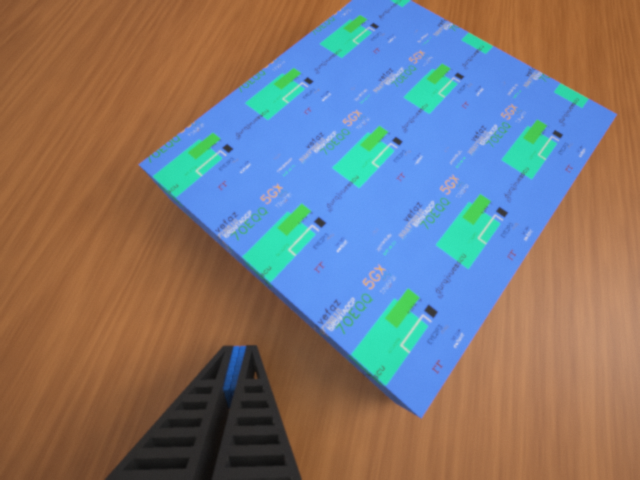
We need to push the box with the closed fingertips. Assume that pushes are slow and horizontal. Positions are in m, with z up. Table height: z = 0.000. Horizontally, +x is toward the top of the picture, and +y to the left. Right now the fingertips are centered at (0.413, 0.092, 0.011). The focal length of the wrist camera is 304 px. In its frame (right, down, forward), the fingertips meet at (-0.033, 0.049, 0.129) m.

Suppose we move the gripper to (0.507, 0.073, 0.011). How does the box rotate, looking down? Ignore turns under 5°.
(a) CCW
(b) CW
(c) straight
b

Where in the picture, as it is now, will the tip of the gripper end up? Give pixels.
(293, 169)

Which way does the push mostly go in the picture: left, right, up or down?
up

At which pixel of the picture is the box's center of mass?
(384, 159)

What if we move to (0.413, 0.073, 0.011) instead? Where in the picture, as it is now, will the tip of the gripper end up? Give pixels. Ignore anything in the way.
(287, 355)

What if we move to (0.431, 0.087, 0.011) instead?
(258, 312)

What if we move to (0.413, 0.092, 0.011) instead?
(241, 355)
